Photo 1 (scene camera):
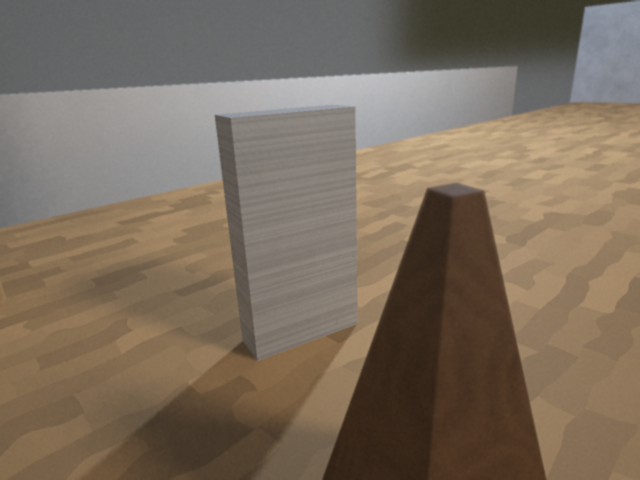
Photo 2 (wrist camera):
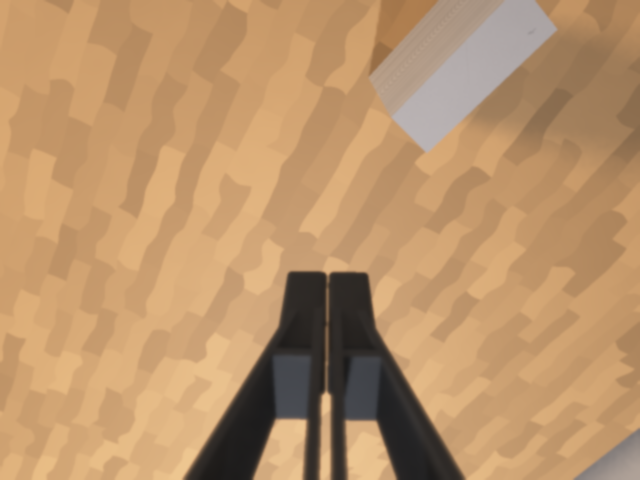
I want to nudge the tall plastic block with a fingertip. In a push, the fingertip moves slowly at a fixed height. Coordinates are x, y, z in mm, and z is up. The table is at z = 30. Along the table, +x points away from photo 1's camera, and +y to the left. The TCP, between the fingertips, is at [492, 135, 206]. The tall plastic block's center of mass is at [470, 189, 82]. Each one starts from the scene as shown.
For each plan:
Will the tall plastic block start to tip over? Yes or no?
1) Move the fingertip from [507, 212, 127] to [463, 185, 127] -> Yes
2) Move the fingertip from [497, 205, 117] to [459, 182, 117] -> Yes
